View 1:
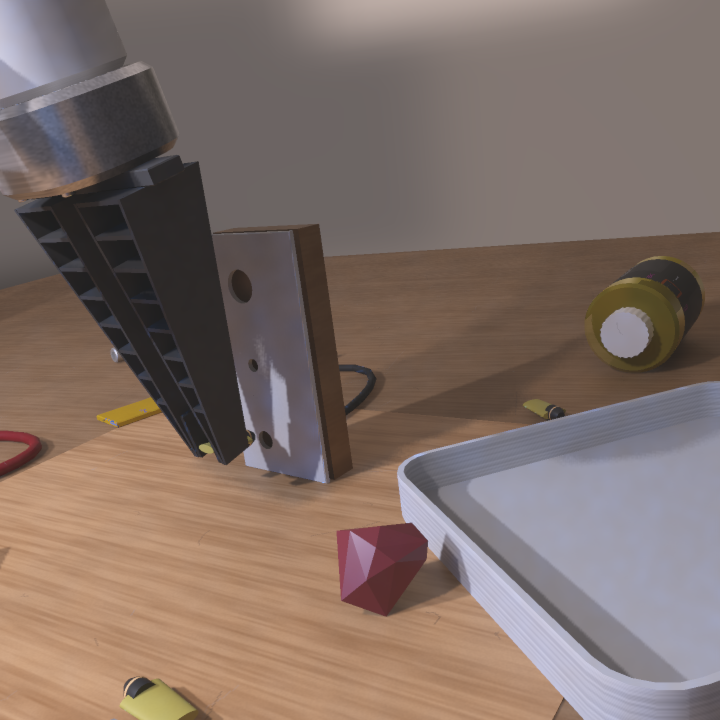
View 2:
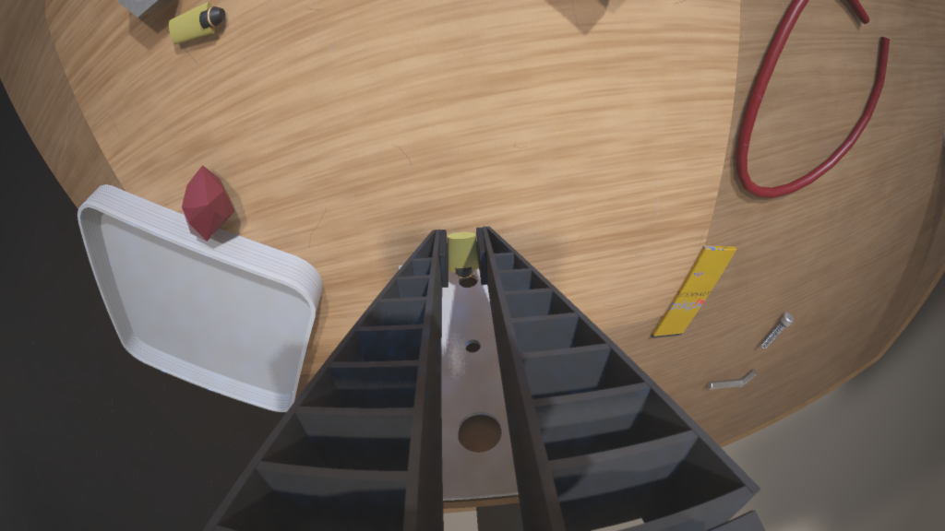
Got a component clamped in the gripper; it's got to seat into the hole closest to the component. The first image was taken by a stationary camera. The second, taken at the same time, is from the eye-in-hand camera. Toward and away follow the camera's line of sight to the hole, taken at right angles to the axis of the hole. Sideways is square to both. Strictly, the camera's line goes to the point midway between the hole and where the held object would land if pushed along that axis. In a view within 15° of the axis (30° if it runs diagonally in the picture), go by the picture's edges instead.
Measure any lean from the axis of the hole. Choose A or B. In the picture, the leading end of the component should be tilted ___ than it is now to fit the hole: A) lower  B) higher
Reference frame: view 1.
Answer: B

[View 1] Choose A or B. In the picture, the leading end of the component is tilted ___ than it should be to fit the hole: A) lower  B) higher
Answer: A

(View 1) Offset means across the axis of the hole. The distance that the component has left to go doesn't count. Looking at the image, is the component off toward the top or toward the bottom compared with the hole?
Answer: It's off toward the top of the image.

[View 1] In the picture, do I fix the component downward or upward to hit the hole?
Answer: Fix it downward in the picture.

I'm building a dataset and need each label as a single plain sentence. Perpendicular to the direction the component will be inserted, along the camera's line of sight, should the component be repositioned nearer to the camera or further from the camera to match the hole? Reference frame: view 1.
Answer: It should be repositioned further from the camera.

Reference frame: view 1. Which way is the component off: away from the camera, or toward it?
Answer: toward
